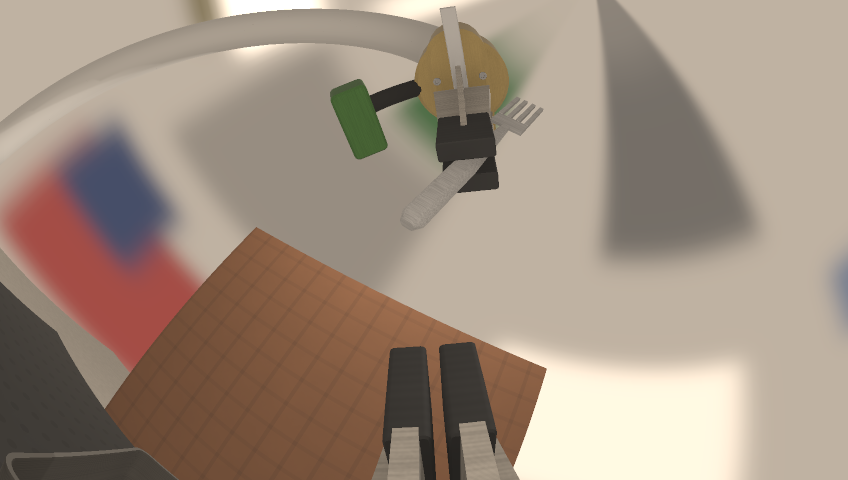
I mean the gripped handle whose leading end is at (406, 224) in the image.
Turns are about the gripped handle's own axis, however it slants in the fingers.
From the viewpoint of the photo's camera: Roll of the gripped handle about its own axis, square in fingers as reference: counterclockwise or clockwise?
clockwise
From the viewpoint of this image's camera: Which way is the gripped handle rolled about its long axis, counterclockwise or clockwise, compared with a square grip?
clockwise
